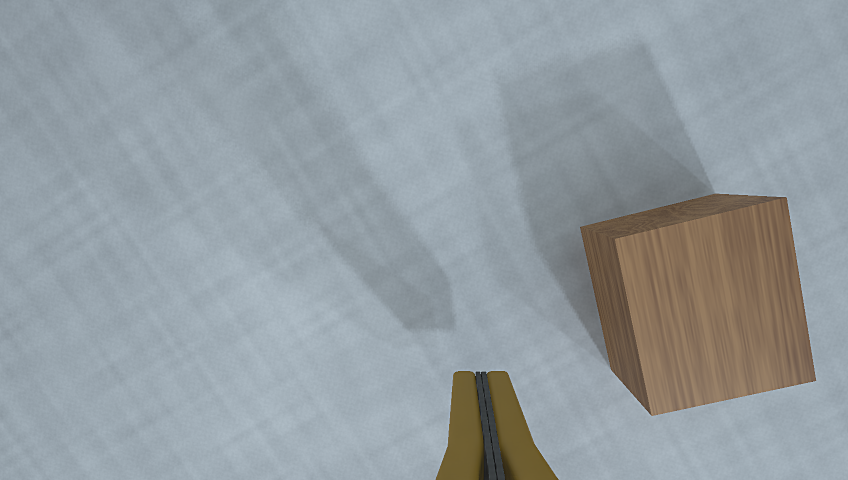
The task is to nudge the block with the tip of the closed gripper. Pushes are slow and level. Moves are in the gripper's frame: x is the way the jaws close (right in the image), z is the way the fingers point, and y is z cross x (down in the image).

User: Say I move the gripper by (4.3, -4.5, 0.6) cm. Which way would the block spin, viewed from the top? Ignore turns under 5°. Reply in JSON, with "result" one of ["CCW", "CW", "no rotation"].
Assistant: {"result": "CW"}

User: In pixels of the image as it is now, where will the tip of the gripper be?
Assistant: (632, 240)
